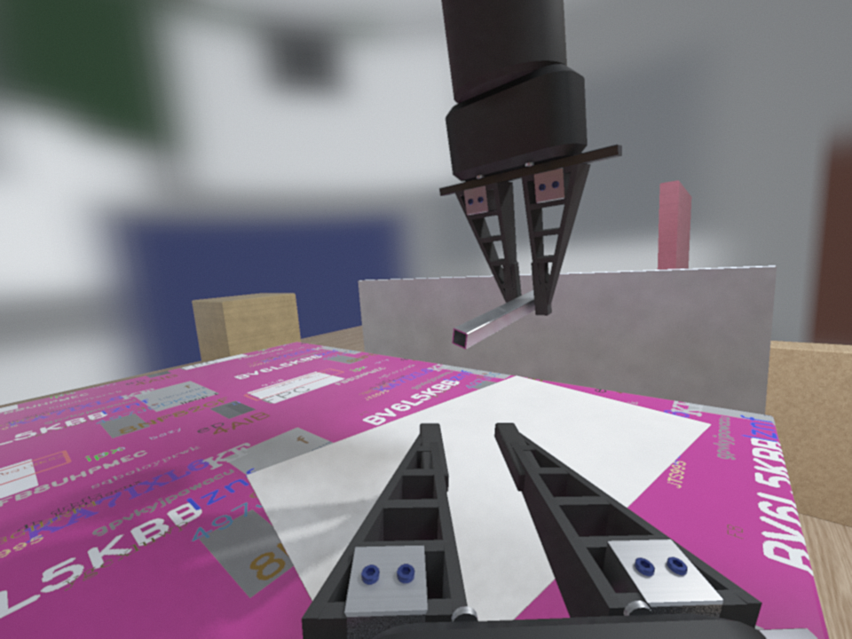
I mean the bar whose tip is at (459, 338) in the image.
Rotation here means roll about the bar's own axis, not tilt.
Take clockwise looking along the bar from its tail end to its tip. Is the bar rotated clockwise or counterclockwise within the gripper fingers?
Counterclockwise
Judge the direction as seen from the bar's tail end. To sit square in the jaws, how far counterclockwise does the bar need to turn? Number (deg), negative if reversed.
-16
